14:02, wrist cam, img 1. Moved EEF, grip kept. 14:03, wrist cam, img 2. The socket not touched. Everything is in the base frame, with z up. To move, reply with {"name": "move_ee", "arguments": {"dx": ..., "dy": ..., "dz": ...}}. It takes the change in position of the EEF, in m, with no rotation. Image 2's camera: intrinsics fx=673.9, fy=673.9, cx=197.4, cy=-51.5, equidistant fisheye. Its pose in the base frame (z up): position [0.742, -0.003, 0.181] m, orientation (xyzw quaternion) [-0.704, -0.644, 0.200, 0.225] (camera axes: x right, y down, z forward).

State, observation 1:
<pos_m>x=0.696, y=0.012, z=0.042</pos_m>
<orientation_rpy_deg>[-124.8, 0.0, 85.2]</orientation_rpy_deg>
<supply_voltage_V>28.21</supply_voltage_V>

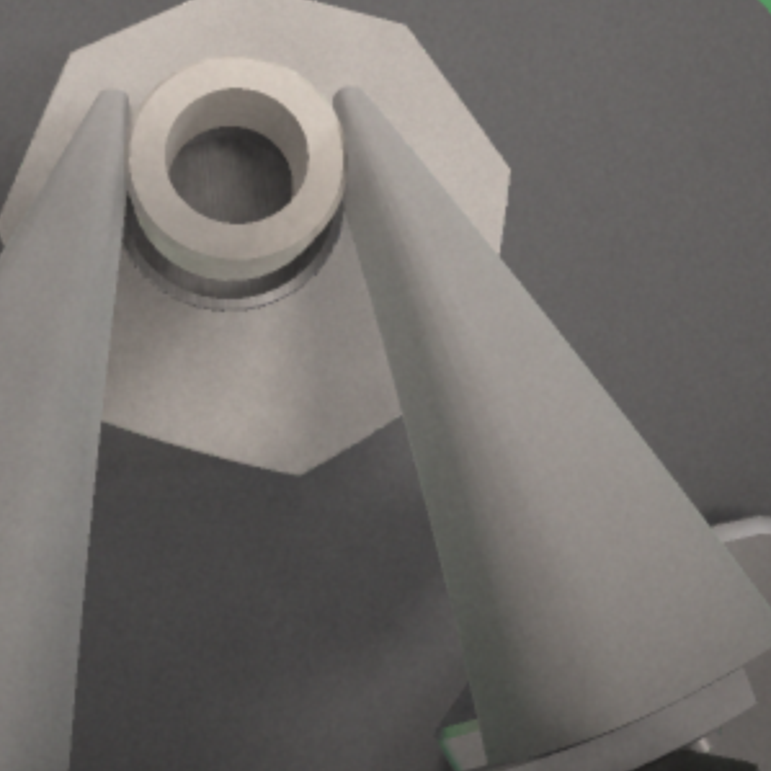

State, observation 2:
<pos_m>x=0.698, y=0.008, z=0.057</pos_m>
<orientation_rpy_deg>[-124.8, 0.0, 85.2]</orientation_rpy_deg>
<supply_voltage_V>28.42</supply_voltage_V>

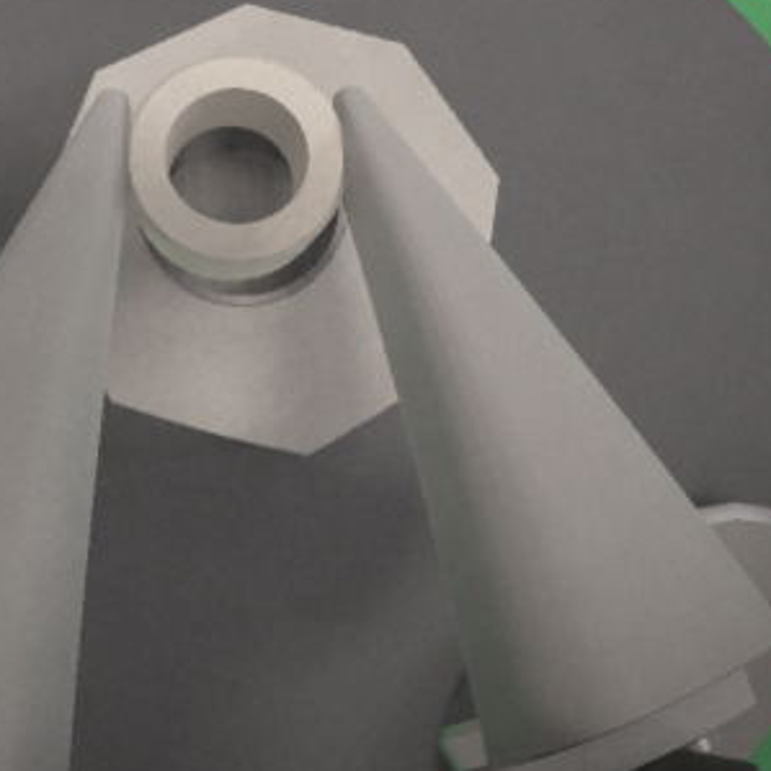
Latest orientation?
[-124.8, 0.0, 85.2]
